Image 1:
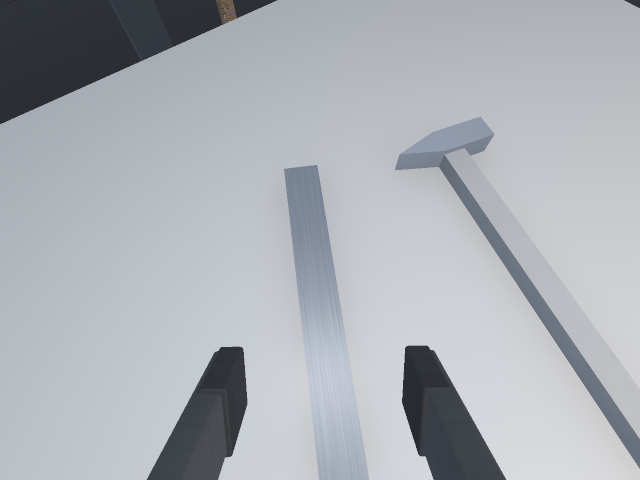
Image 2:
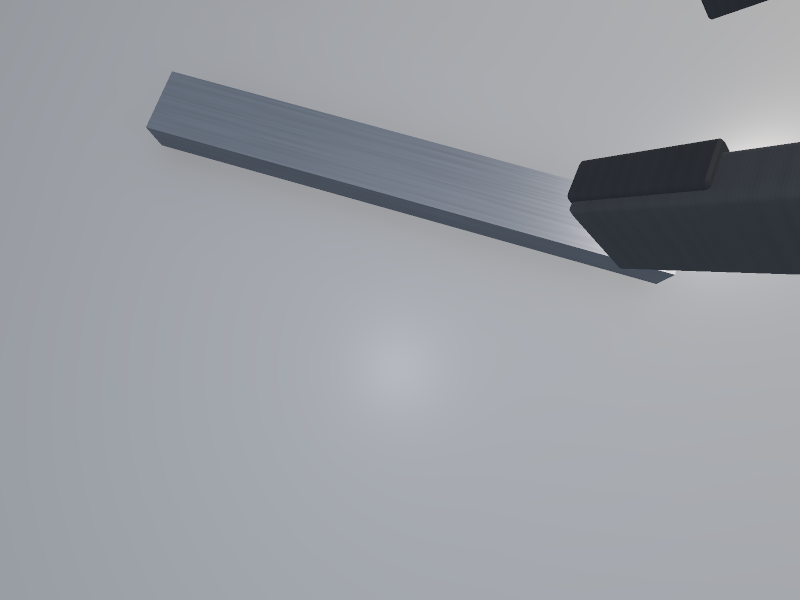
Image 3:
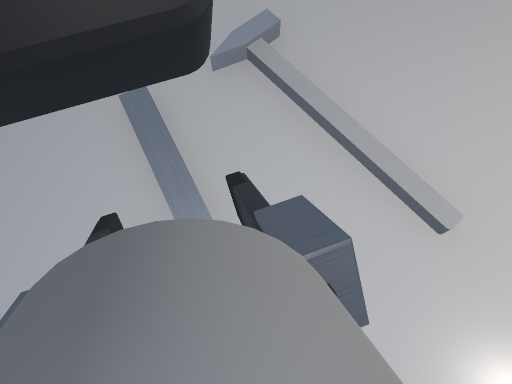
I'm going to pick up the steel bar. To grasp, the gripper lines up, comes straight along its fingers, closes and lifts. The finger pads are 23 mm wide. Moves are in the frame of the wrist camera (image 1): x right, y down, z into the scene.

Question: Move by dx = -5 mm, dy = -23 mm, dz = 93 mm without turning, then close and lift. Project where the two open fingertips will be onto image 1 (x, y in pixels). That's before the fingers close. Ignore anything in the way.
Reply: (268, 285) and (361, 284)

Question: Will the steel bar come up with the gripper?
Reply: Yes.
